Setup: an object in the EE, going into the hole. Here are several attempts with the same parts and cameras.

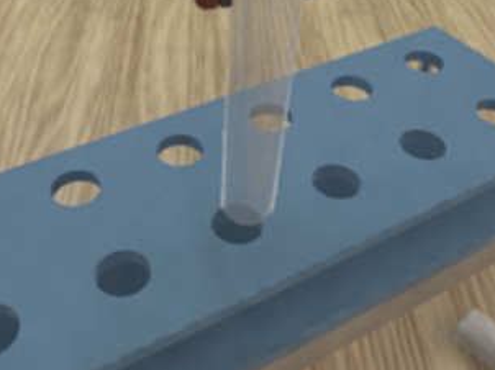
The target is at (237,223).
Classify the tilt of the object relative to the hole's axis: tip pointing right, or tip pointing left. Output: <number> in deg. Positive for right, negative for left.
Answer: 0.5
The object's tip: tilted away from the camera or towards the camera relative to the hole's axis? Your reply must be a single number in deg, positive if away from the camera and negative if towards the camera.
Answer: 1.0
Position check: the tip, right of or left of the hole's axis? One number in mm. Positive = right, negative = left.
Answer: 1.7

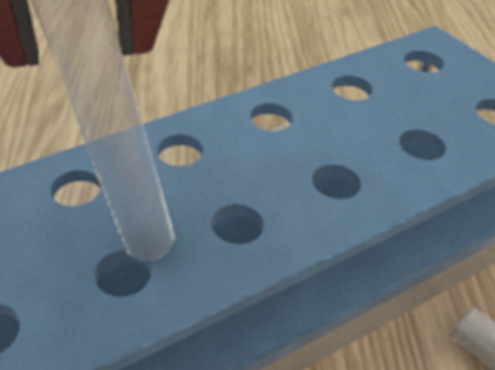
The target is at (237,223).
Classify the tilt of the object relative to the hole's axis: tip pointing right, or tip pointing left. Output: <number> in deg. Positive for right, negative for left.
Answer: 9.4
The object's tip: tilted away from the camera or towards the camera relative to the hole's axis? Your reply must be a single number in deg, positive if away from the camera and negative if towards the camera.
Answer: -1.9
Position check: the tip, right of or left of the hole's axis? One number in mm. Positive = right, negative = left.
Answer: -19.1

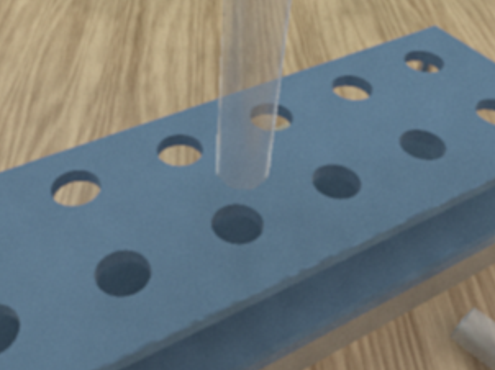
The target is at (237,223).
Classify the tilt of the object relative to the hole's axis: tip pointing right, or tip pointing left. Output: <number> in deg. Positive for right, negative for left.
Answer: 0.0
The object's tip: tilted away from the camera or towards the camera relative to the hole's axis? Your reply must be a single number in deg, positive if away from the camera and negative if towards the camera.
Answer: 0.0
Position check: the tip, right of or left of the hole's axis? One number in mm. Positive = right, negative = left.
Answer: 0.0

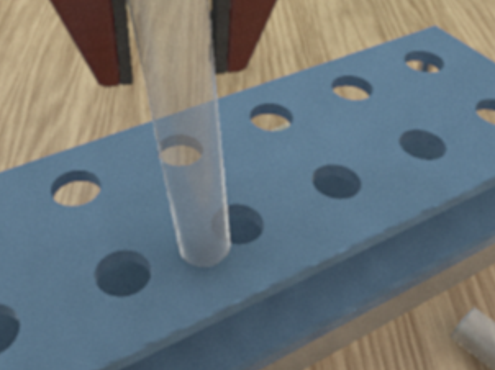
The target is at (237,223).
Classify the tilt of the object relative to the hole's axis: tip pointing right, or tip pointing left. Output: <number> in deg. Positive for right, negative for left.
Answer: 5.4
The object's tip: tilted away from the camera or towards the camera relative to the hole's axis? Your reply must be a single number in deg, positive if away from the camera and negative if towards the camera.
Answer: 4.6
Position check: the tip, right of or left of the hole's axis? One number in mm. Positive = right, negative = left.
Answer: -6.8
